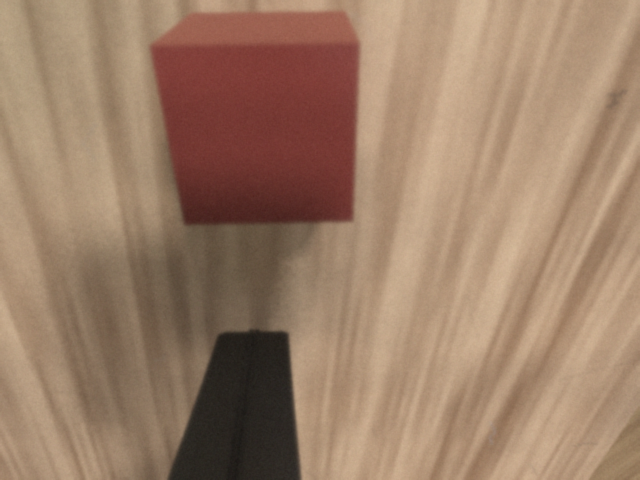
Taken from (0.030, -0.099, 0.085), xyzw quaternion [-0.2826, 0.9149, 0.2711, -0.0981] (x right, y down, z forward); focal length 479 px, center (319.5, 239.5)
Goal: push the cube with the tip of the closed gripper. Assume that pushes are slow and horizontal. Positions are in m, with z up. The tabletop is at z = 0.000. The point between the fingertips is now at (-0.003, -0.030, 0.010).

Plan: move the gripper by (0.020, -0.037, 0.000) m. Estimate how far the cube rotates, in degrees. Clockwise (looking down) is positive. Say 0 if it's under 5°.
0

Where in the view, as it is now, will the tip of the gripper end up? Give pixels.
(265, 162)

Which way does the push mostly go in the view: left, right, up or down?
up
